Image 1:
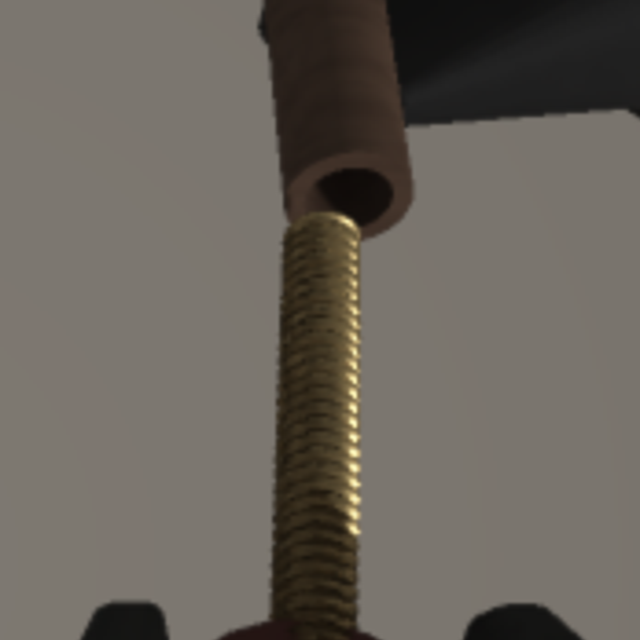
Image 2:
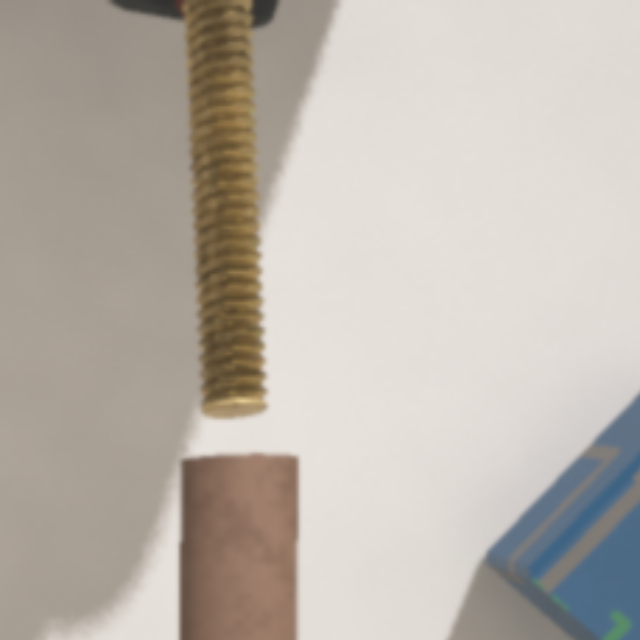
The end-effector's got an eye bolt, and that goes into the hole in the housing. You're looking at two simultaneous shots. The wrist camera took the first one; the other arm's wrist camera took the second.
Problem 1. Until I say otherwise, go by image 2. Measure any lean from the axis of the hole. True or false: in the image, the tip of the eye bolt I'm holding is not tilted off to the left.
True
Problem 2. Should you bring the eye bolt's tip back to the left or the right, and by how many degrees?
The left, 3.0°
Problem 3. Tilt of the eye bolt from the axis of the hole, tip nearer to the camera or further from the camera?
nearer
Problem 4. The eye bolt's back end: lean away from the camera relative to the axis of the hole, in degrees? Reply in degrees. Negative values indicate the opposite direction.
4.5
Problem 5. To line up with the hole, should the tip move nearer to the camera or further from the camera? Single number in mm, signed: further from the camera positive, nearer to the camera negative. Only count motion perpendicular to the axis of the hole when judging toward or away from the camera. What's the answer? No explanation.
-2.1
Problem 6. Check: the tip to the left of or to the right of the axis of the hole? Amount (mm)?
left, 0.4 mm
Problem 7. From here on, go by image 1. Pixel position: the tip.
(321, 235)
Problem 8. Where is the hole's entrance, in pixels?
(348, 199)
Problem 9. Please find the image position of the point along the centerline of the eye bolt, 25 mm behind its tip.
(315, 552)
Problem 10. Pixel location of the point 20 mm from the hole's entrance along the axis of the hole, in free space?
(378, 435)
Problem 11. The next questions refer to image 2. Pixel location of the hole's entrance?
(239, 459)
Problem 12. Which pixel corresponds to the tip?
(234, 412)
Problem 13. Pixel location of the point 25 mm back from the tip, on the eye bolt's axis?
(220, 79)
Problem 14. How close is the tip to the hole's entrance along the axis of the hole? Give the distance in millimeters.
3.6 mm
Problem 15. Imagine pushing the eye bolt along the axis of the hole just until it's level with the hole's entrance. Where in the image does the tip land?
(234, 462)
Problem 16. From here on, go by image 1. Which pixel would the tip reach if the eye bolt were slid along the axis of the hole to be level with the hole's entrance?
(317, 196)
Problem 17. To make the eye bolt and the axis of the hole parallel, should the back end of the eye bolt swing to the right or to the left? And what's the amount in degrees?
right, 5.4 deg
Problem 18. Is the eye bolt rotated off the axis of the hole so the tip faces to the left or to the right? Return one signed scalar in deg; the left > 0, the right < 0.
-5.4
